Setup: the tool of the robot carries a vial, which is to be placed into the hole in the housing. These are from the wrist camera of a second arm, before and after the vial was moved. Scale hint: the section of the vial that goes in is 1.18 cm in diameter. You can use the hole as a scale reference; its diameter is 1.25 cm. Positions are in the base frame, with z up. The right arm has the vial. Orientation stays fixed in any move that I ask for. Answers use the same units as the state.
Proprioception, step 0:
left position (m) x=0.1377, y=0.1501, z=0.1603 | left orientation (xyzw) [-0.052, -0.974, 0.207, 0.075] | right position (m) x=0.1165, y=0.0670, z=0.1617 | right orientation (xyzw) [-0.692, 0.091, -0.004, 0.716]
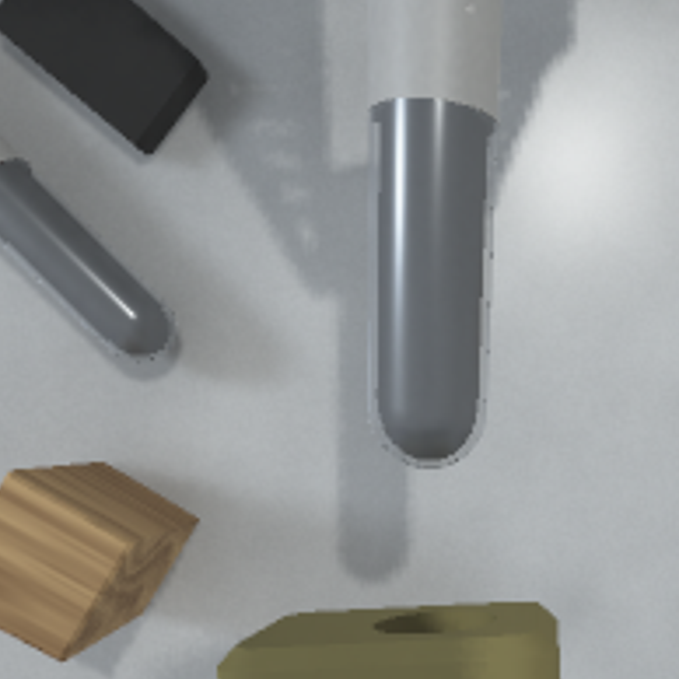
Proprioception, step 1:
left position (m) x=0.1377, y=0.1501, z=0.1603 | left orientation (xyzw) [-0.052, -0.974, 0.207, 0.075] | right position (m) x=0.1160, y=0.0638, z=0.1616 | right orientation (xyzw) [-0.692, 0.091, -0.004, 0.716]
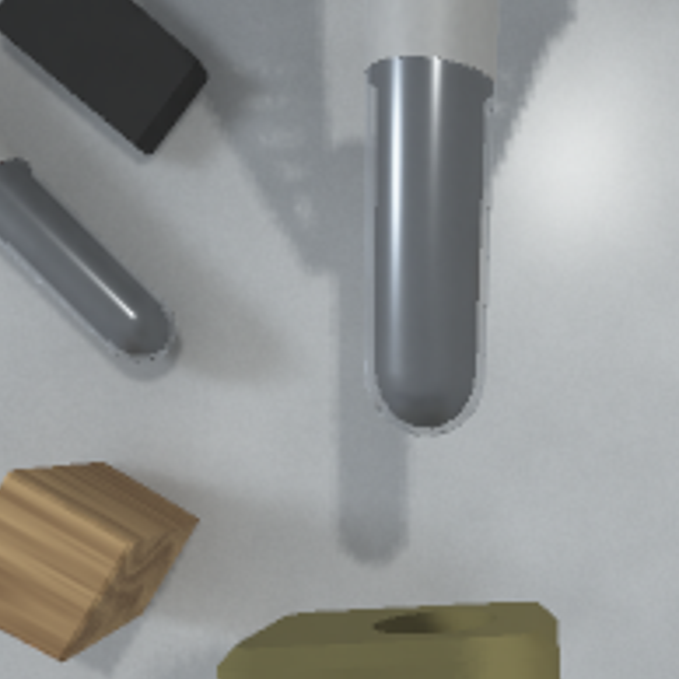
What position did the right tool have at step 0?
x=0.1165, y=0.0670, z=0.1617

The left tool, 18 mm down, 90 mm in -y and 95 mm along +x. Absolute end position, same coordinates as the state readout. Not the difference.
x=0.2327, y=0.0601, z=0.1423
